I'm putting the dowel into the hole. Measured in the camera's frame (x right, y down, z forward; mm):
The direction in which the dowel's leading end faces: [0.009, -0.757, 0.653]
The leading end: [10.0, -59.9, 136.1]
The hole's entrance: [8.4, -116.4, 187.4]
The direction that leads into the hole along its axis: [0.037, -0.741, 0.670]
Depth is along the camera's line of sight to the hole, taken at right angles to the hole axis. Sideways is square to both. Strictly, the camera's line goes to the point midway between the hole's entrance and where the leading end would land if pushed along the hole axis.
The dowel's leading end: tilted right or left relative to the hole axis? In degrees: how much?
left, 2 degrees
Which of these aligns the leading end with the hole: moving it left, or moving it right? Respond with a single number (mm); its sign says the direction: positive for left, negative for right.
4.3
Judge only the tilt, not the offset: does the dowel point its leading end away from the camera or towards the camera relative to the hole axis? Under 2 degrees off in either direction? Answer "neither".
neither
